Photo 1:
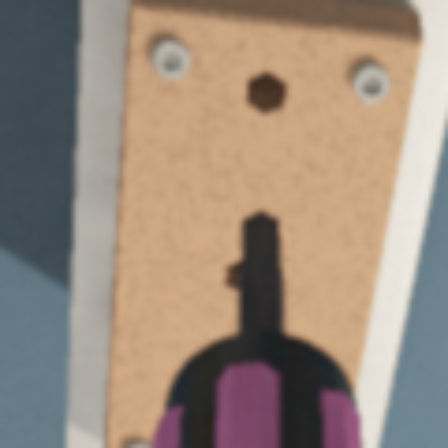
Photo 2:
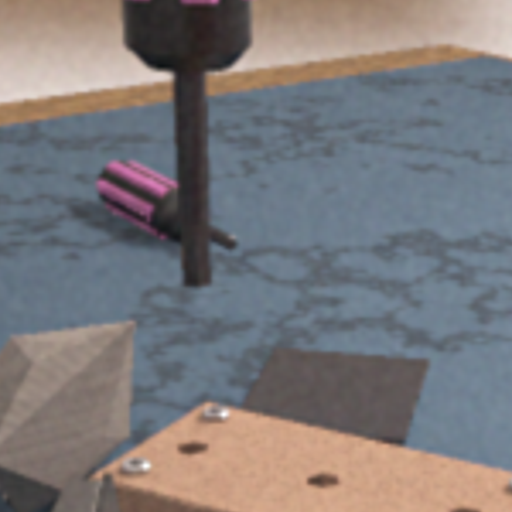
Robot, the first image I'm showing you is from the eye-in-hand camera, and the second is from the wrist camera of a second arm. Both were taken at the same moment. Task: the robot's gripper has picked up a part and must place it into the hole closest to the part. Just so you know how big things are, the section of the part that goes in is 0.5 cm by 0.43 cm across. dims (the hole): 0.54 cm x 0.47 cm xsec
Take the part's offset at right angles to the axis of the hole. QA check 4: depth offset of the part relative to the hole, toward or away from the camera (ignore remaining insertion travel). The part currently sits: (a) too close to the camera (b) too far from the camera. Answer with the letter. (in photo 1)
b
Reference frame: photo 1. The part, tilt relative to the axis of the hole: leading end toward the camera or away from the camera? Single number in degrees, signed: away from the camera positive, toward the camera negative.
0
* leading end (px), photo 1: [260, 229]
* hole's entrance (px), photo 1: [265, 93]
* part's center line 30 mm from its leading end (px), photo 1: [261, 382]
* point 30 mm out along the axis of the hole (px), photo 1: [266, 214]
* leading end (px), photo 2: [196, 283]
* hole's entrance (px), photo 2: [191, 447]
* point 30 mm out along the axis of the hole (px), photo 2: [184, 273]
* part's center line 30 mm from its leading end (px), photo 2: [189, 85]
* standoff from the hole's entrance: 28.8 mm
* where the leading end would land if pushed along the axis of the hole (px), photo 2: [202, 451]
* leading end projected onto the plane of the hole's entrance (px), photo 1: [260, 112]
